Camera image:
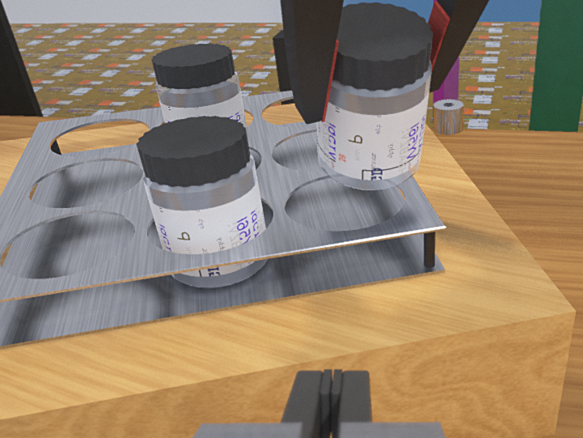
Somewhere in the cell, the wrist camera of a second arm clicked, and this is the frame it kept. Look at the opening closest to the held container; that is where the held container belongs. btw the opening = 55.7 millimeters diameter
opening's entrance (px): [344, 199]
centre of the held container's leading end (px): [368, 159]
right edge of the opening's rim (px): [404, 195]
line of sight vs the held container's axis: 52°
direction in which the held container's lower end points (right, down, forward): [-0.04, 0.64, 0.77]
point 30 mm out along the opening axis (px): [339, 137]
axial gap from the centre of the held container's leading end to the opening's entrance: 16 mm
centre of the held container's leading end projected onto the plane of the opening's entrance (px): [370, 190]
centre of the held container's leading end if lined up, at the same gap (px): [342, 167]
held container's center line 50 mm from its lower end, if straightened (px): [362, 45]
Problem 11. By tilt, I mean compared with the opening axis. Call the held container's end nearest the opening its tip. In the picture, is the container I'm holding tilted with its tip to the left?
Yes
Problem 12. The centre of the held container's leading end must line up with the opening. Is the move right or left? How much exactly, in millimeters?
left, 12 mm
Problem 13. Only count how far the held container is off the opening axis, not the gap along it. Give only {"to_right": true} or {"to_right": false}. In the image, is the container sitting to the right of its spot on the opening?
{"to_right": true}
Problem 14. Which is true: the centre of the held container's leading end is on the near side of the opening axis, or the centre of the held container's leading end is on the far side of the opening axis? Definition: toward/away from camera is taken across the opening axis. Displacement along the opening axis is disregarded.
far side
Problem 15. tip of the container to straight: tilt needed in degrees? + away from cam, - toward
-14°
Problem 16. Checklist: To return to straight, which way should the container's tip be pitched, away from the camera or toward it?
The tip should be pitched 14° toward the camera.
